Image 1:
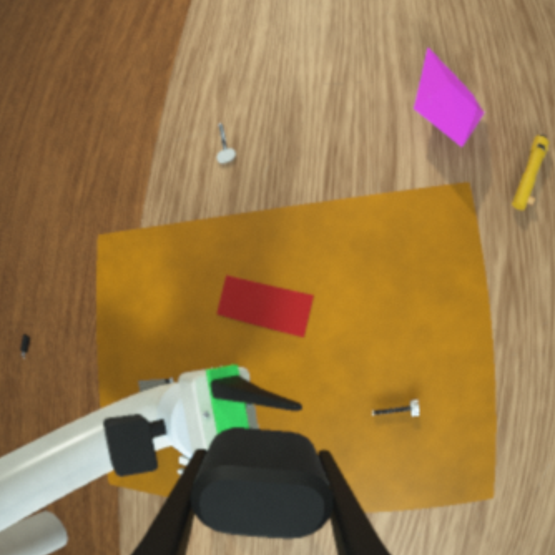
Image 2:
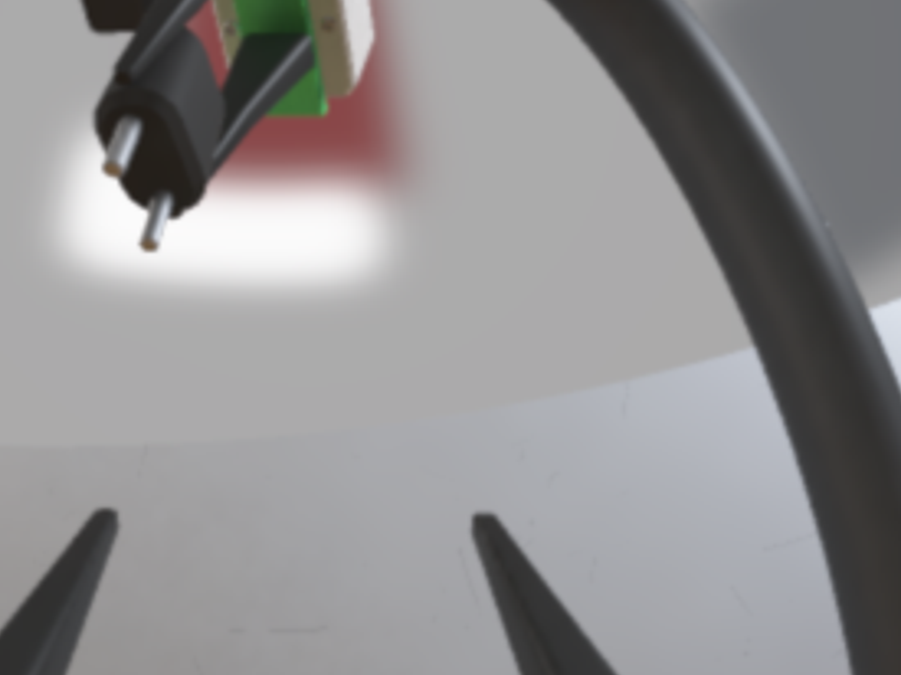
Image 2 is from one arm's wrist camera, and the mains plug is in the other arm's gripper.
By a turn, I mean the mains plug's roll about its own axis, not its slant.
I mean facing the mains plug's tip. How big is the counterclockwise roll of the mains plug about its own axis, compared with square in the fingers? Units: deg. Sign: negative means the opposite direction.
5
